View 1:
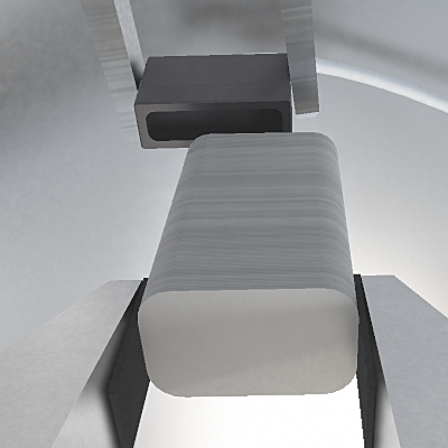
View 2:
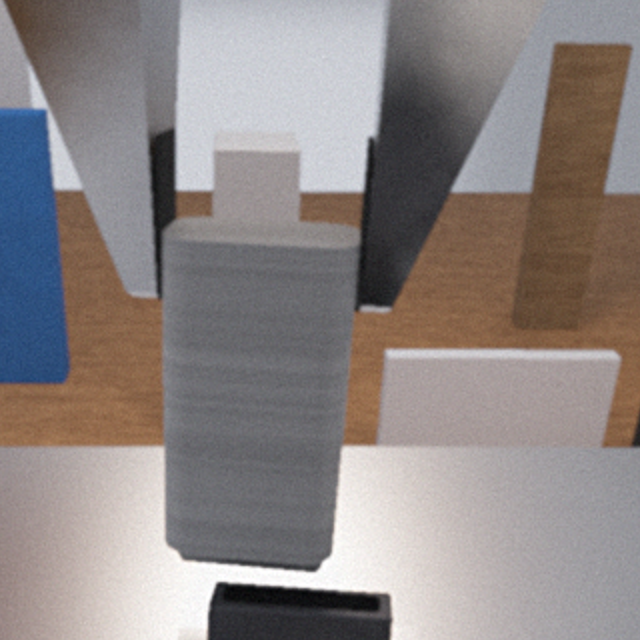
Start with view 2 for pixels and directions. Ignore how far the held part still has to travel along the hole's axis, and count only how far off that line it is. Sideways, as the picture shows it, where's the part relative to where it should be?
Too far left

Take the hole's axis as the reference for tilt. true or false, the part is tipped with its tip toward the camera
false

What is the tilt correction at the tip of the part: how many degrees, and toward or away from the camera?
8° toward the camera

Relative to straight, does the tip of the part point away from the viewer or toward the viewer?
away

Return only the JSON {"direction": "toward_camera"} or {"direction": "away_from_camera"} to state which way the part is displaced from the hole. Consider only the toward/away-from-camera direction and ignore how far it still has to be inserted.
{"direction": "away_from_camera"}
